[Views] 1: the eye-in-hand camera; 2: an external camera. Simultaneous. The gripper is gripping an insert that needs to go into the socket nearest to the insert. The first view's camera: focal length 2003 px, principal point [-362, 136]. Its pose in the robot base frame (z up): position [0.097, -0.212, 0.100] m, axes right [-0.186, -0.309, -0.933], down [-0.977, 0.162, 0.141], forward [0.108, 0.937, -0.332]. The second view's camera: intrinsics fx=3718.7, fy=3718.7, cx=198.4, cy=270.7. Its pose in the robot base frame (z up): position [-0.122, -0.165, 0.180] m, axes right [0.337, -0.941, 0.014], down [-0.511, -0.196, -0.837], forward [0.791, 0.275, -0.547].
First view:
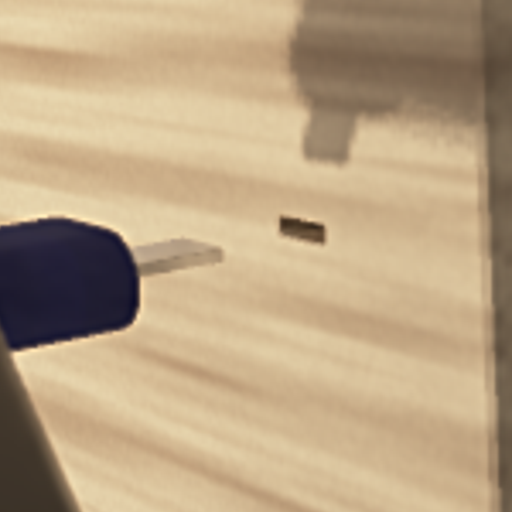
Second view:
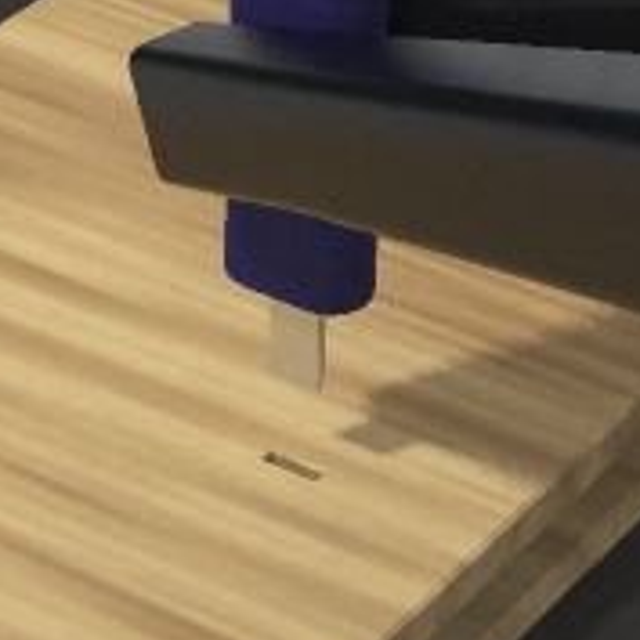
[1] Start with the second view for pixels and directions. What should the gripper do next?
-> It's lined up and straight, so slide it straight in.

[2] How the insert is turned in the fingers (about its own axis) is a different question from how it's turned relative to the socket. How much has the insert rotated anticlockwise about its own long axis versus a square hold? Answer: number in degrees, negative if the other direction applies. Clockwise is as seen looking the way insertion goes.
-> 17

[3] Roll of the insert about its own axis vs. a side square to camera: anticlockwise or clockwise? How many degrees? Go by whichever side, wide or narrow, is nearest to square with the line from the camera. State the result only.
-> clockwise, 33°
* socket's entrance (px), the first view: [300, 230]
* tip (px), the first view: [203, 249]
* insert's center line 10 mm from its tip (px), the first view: [75, 274]
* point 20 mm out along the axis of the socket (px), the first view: [47, 278]
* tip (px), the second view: [295, 379]
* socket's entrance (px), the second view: [292, 464]
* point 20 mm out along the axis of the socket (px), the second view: [300, 243]
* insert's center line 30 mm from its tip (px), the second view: [307, 29]
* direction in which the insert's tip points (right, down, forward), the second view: [-0.01, 0.84, 0.55]
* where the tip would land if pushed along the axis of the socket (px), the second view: [292, 465]
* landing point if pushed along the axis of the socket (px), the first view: [300, 230]

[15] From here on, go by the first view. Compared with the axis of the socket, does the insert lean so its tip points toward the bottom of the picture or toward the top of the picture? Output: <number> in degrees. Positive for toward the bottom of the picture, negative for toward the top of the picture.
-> 0
